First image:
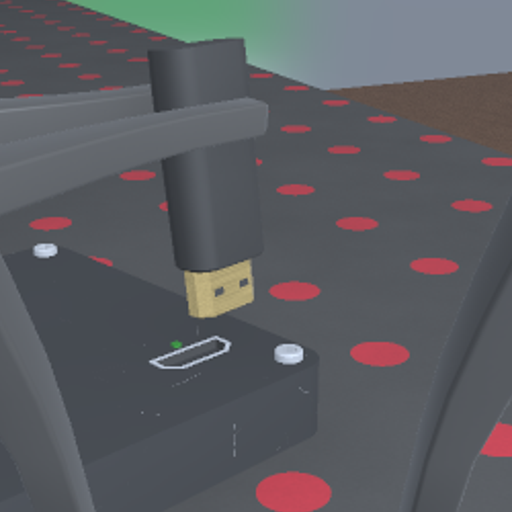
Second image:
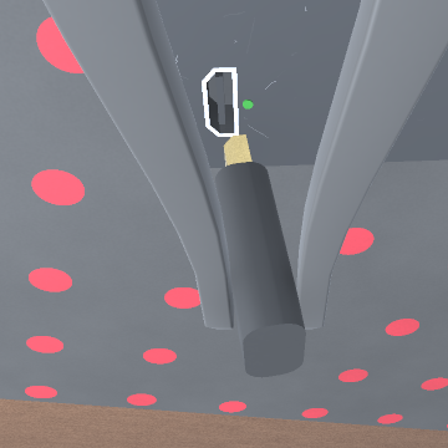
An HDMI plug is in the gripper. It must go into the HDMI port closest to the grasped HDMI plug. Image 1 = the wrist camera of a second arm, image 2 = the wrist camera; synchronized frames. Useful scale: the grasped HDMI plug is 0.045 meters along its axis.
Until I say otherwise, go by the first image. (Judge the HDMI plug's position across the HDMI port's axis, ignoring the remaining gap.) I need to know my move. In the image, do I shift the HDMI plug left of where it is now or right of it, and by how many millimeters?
Left of it, 6 mm

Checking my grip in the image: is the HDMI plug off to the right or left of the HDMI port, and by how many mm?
Right, 6 mm

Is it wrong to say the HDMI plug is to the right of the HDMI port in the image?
No

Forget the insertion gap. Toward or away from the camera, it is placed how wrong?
Too far away from the camera

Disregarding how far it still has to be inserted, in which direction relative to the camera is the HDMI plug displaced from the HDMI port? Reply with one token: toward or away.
away

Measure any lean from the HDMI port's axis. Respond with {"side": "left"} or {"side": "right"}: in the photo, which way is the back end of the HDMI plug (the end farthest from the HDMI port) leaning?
{"side": "left"}

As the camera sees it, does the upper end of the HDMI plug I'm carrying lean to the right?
No

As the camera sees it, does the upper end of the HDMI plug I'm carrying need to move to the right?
Yes

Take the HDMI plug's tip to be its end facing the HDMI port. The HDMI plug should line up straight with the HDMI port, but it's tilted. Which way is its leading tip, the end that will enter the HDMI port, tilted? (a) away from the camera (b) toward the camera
b

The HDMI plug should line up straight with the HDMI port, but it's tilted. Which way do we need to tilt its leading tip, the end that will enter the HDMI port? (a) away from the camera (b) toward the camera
a
